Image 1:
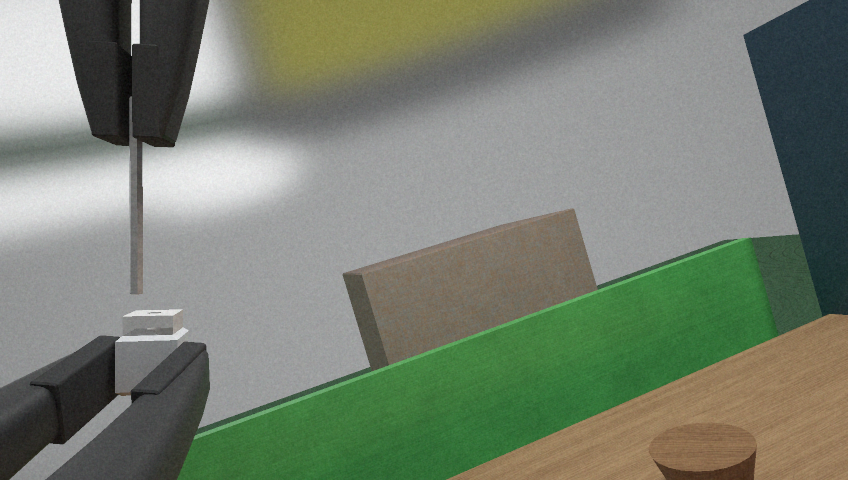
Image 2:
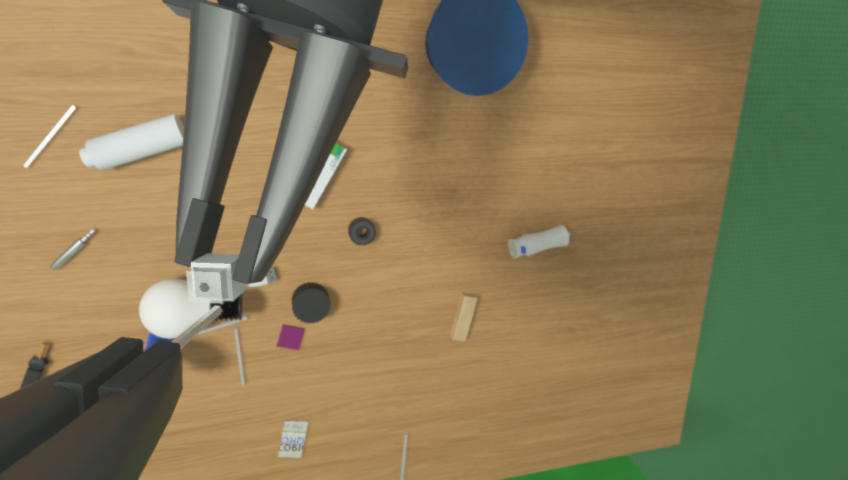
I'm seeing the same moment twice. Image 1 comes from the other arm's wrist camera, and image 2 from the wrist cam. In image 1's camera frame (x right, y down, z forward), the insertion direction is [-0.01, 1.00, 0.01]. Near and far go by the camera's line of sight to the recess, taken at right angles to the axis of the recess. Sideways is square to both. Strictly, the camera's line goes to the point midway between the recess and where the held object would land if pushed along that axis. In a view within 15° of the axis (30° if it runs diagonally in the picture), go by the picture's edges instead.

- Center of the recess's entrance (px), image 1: (154, 312)
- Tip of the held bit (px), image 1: (136, 293)
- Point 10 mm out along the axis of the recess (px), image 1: (154, 281)
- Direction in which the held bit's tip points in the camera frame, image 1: [-0.01, 1.00, 0.02]
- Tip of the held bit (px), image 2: (217, 309)
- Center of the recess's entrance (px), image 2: (204, 287)
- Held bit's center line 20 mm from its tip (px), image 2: (195, 329)
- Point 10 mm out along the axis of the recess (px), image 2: (192, 295)
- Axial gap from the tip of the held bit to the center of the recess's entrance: 5.3 mm
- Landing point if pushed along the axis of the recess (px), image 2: (223, 305)
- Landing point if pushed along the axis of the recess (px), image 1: (136, 310)

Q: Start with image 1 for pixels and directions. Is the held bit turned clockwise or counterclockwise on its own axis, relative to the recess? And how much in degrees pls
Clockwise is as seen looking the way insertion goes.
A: 4.6° clockwise

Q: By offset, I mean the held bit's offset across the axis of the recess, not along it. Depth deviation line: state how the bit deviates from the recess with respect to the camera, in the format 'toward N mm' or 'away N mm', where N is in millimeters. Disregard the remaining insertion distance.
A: away 9.2 mm
